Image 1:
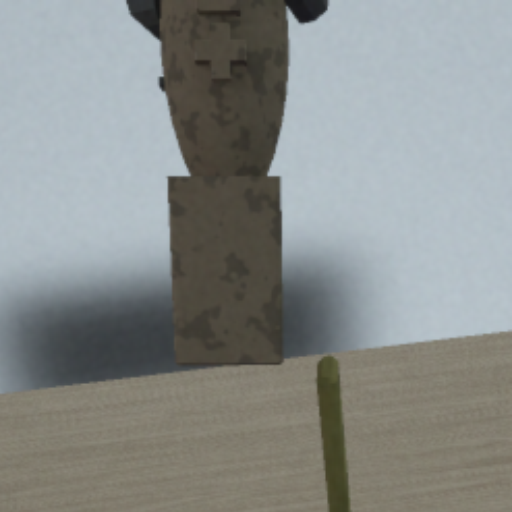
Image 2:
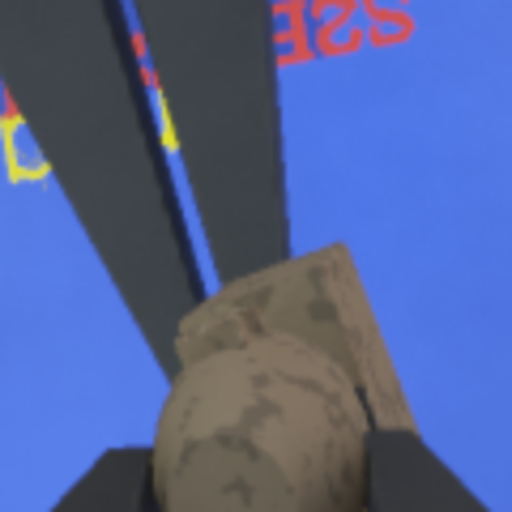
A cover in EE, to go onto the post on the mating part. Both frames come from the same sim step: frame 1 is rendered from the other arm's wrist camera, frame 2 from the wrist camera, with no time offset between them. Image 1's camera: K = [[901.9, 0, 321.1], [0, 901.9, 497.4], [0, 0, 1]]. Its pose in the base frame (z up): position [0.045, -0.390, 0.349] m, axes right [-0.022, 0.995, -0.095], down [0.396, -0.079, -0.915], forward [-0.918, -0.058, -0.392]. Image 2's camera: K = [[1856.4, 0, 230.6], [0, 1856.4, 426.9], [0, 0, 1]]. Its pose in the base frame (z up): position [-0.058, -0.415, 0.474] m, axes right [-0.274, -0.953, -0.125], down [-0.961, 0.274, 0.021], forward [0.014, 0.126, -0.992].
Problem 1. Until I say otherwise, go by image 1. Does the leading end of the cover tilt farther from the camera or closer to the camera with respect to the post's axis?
closer
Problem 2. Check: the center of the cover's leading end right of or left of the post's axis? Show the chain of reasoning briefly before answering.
Leading end at (233,358), post at (327,366)
Gap along the axis ≈ 3.5 mm
Pushed straight on, it lands at (237,387)
Its miss has a component of 91.4 px left
Scale that way ≈ 8.66 px/mm
Offset = 91.4 / 8.66 = 10.6 mm
So: left
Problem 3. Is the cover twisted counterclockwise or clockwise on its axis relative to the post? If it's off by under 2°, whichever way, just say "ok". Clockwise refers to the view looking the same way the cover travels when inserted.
counterclockwise
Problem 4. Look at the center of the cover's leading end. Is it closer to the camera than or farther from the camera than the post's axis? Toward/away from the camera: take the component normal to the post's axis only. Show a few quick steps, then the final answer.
Leading end at (233,358), post at (327,366)
Gap along the axis ≈ 3.5 mm
Pushed straight on, it lands at (237,387)
Its miss has a component of 11.9 px closer to the camera
Scale that way ≈ 2.72 px/mm
Offset = 11.9 / 2.72 = 4.4 mm
So: closer
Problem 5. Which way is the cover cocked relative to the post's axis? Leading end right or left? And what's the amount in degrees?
6° left
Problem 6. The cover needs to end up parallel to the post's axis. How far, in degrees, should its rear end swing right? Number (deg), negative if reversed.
-6
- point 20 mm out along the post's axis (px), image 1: (311,188)
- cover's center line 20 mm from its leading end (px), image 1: (228,168)
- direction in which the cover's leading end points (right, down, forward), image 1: [0.00, 0.97, 0.23]
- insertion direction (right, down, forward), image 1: [0.09, 0.89, 0.44]
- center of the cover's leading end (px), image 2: (321,366)
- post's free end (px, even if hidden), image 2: (226,464)
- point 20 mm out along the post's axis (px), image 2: (185,463)
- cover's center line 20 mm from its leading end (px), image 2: (290,417)
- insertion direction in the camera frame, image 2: [0.15, 0.02, 0.99]
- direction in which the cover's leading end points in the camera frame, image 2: [0.16, -0.21, 0.97]
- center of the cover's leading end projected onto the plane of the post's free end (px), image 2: (326,369)
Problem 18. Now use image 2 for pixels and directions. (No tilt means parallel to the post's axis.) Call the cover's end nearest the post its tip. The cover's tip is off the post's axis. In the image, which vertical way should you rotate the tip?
Down
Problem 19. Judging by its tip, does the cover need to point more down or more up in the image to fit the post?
down
